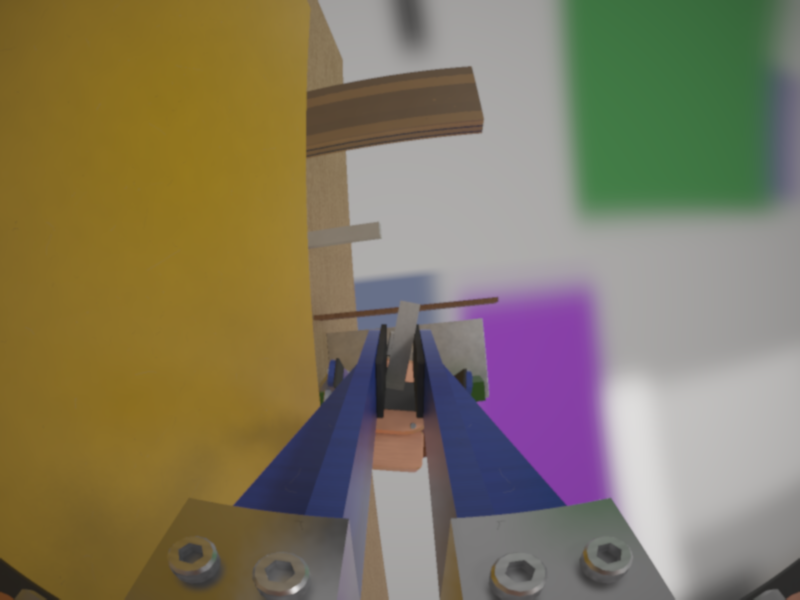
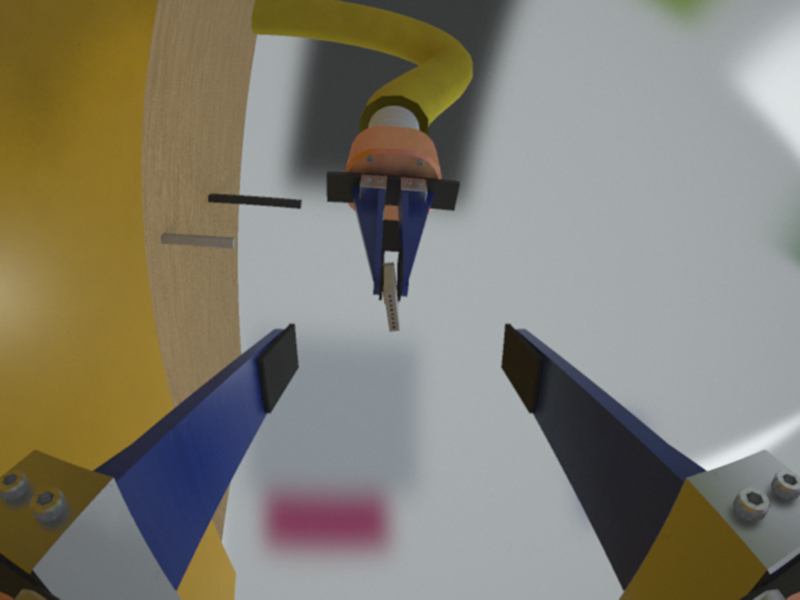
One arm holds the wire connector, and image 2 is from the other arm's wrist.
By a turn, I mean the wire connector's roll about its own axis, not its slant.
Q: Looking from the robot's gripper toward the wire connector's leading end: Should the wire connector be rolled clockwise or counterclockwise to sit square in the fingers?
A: Counterclockwise
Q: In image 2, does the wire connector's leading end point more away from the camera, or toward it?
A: Toward
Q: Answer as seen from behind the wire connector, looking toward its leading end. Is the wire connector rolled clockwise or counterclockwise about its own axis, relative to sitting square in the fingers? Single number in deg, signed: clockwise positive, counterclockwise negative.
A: 11
